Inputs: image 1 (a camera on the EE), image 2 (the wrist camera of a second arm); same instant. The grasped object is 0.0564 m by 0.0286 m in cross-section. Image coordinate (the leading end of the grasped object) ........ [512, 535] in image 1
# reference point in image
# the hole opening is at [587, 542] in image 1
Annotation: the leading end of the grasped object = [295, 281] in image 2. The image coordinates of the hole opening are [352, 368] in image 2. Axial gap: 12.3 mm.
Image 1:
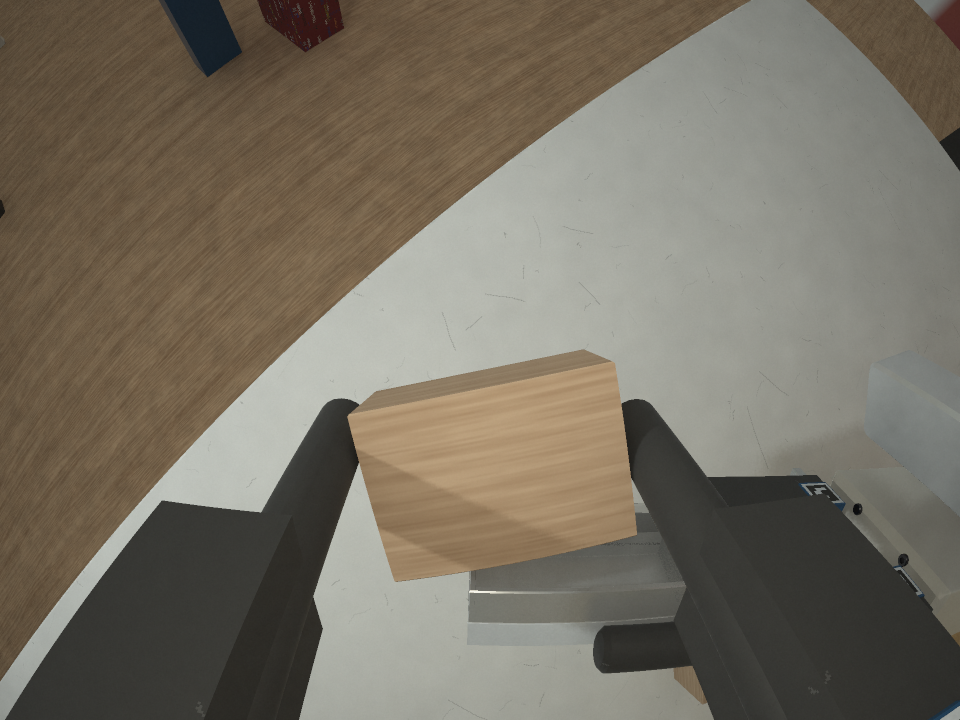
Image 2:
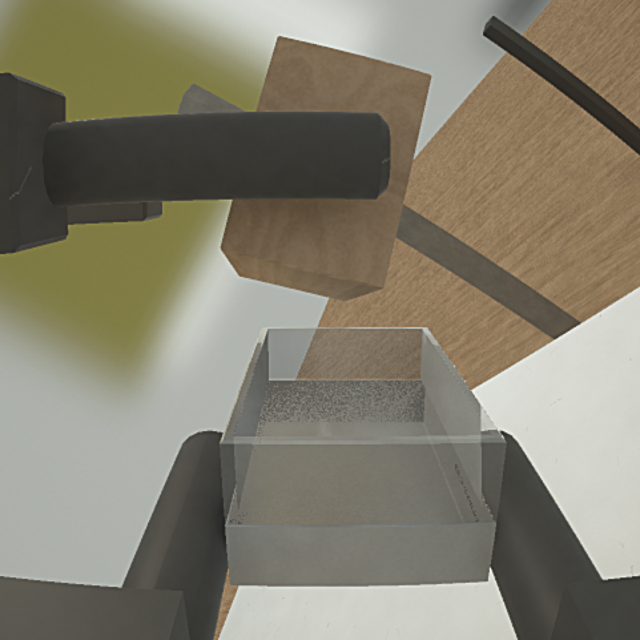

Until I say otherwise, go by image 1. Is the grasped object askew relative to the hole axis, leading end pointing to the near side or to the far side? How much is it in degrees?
11° to the near side
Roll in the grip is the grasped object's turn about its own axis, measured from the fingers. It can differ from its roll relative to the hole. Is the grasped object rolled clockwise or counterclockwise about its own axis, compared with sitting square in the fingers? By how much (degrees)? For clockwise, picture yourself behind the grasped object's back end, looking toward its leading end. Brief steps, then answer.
Across its leading end, its midline runs from [403, 553] to [620, 511]
Square in the fingers, that would run from [403, 555] to [619, 510]
So it's rolled about 1° clockwise
So: 1° clockwise
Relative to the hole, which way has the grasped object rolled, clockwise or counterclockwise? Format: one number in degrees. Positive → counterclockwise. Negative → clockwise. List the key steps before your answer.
Across its leading end, its midline runs from [403, 553] to [620, 511]
Matched to the hole, that would run from [404, 551] to [621, 513]
So it's rolled about 2° counterclockwise
So: 2
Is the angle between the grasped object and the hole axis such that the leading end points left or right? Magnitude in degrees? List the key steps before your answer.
Leading end at [512, 535]
30 mm back along its center line: [488, 423]
If it were straight, that would be at [521, 432]
The difference has a component of 36.4 px left
At about 4.37 px/mm, that's 36.4 / 4.37 = 8.3 mm
Its back end leans asin(8.3 / 30) = 16° that way, so its leading end points right
So: 16° right
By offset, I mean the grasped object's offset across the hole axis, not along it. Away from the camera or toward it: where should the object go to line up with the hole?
Away from it
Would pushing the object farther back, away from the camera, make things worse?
No
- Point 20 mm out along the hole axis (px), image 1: [598, 487]
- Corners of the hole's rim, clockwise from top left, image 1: [478, 504], [670, 504], [706, 578], [475, 587]
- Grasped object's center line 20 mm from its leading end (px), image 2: [317, 191]
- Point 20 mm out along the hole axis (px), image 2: [354, 258]
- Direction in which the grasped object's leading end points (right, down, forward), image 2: [-0.23, 0.97, 0.05]
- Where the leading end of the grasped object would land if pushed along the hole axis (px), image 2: [296, 337]
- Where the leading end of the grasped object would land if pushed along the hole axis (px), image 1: [508, 569]
